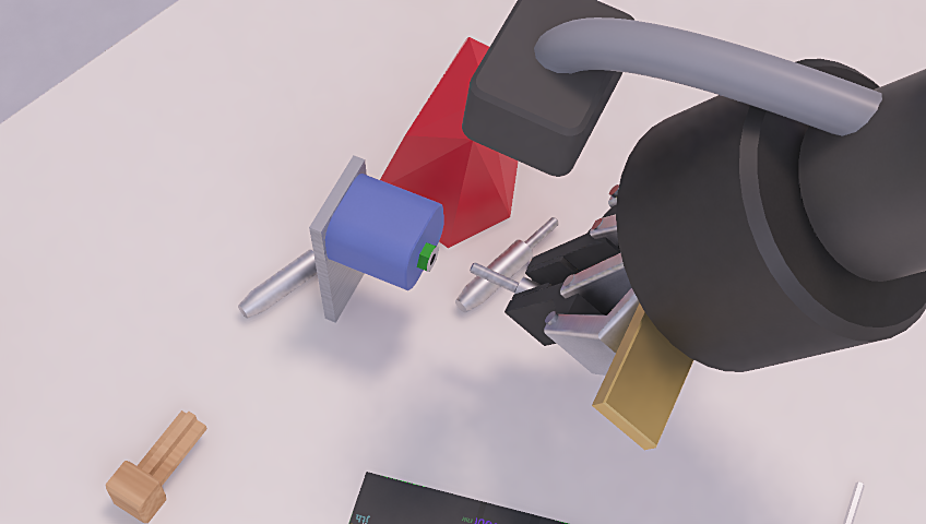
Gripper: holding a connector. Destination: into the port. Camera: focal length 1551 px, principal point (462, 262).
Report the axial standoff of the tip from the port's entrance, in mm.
14 mm
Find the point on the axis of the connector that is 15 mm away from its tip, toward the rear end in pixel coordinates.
(510, 284)
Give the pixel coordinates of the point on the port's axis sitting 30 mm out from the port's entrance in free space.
(511, 290)
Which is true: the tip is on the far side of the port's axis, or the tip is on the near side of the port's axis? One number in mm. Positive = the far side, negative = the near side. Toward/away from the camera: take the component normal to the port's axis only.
-2
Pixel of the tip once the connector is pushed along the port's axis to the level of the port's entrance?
(434, 252)
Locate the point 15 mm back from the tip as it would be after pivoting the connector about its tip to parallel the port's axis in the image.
(511, 282)
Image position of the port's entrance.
(432, 259)
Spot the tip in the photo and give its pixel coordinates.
(471, 266)
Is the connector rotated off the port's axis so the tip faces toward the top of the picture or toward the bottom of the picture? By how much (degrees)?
Up, 3°
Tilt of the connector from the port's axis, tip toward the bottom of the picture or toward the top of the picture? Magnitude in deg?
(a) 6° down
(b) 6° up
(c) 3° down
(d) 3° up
d
